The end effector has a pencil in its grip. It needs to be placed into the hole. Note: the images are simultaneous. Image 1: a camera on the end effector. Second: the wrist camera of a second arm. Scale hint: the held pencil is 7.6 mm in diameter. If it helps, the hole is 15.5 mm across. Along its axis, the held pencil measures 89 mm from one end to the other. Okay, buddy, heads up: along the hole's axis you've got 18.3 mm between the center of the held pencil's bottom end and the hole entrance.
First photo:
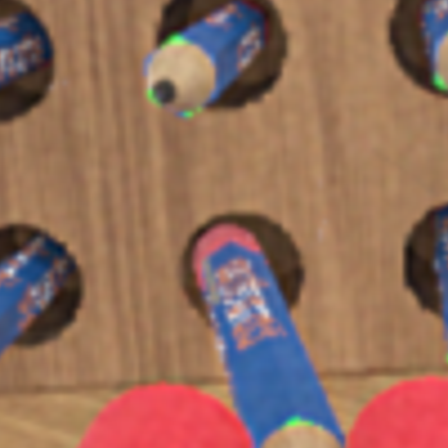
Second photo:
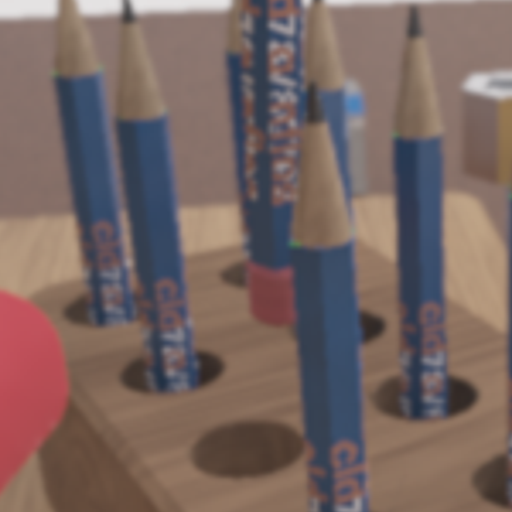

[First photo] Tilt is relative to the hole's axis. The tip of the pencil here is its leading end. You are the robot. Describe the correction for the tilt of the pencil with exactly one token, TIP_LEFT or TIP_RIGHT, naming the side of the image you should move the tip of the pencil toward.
TIP_RIGHT

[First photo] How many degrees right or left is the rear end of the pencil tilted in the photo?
9.5° right.

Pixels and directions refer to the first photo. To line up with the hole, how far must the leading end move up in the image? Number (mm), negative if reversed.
-5.9

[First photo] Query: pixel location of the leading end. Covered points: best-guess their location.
[227, 257]

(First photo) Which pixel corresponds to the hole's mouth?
[242, 274]

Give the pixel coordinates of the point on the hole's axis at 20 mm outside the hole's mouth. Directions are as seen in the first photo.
[227, 312]

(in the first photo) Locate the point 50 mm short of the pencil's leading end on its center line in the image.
[270, 380]

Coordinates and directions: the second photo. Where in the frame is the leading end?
[278, 315]

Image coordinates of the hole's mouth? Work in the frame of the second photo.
[247, 447]

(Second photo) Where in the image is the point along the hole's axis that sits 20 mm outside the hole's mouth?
[233, 312]

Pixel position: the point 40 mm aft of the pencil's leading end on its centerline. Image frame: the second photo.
[272, 19]

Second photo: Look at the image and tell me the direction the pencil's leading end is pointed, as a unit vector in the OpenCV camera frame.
[-0.09, 0.82, 0.57]

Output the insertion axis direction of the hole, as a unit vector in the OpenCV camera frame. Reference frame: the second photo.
[-0.01, 0.89, 0.45]

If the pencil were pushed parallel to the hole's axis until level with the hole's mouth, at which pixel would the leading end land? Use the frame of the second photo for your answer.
[288, 436]

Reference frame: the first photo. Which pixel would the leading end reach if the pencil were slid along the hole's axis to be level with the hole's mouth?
[241, 227]
